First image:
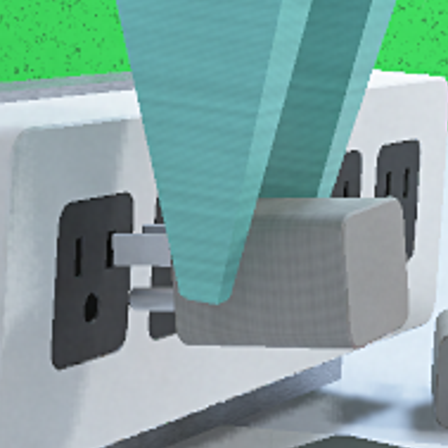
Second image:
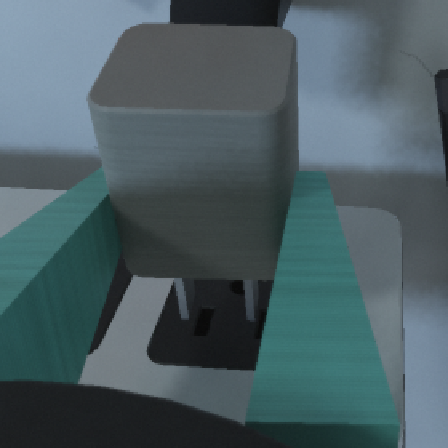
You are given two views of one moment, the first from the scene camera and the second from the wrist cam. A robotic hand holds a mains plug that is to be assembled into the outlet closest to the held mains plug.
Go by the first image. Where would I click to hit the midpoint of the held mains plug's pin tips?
(130, 269)
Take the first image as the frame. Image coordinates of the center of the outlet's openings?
(93, 279)
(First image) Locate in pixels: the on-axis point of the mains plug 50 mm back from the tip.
(358, 271)
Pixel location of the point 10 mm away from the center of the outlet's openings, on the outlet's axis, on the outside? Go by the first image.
(136, 286)
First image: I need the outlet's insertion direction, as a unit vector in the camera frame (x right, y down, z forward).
[-0.88, -0.09, 0.48]
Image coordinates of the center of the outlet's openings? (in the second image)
(239, 303)
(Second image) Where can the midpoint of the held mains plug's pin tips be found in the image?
(225, 286)
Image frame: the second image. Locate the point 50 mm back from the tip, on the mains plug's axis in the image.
(201, 84)
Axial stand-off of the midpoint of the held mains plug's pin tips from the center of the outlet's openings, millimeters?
7.3 mm
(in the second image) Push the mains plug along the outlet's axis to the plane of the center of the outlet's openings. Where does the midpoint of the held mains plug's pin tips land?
(226, 312)
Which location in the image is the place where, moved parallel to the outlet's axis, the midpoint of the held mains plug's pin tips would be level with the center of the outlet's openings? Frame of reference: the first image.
(99, 264)
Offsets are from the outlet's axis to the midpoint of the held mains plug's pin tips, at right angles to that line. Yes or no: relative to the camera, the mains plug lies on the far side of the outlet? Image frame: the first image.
Yes
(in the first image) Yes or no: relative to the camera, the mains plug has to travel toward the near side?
Yes
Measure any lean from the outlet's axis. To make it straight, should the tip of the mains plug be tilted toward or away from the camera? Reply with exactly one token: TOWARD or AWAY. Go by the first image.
TOWARD
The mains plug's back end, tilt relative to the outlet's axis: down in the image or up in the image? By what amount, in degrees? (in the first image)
up, 7.0 degrees
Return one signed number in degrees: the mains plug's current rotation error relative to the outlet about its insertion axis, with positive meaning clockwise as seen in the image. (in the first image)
-3.0
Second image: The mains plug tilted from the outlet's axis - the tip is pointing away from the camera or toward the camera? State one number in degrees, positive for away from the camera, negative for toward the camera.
7.1
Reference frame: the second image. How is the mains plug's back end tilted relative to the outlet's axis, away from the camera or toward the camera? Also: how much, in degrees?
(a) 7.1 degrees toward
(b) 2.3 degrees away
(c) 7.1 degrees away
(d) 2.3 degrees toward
a
